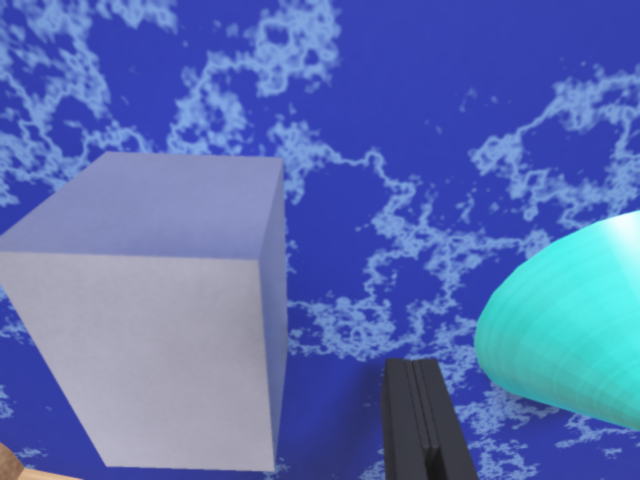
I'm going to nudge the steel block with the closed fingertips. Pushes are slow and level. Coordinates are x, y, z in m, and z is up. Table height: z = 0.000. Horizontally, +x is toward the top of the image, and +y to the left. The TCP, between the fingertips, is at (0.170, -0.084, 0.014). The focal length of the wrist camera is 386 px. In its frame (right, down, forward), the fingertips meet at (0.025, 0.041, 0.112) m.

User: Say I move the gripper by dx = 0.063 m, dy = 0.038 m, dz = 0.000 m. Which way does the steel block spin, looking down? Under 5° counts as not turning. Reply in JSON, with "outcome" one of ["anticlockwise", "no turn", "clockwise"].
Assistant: {"outcome": "anticlockwise"}
